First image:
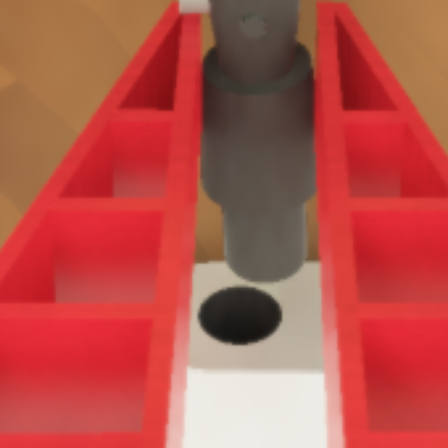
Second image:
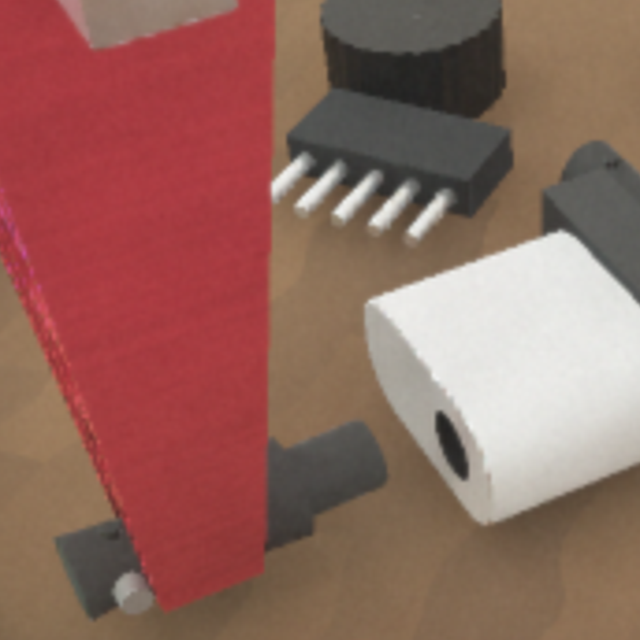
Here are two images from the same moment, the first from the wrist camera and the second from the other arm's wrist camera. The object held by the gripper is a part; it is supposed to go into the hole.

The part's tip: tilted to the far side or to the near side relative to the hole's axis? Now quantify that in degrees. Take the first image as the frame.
0°

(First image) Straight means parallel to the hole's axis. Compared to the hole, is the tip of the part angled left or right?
Right.

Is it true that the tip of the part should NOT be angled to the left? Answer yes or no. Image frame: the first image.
no

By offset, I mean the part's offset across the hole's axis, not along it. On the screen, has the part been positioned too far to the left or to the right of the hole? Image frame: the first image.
It has been positioned too far to the right.

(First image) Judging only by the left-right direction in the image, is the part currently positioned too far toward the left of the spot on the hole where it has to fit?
No
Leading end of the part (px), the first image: x=266, y=256
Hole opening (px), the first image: x=240, y=314
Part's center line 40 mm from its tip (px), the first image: x=254, y=5
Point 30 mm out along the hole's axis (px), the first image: x=240, y=139
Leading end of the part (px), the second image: x=371, y=451
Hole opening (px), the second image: x=451, y=446
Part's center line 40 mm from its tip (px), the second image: x=127, y=556
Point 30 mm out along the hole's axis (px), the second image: x=272, y=517
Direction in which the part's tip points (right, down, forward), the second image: [0.87, -0.39, 0.31]
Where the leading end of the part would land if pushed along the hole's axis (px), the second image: x=440, y=424
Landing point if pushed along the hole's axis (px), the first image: x=265, y=323

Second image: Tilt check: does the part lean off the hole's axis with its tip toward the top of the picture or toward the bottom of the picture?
Up
